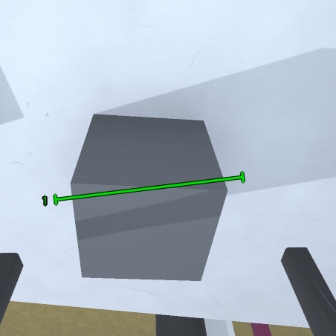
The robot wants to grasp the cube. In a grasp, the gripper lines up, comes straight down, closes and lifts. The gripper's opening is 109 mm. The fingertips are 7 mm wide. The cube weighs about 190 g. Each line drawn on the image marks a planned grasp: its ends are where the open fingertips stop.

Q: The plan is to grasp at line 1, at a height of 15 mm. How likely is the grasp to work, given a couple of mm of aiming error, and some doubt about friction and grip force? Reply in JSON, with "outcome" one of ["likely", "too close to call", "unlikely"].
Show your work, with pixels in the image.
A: Open fingertips: [55, 199] and [242, 177]
Way in: clear.
The fingers overlap it by 45 mm from their tips.
Width at the pads: 61 mm
Once gripped, the pads press on it about 10° from head-on.
Weight: about 190 g
Center of mass: [145, 195], 8 mm horizontally from the middle of where it's gripped
The pads can hold that.
Answer: {"outcome": "likely"}
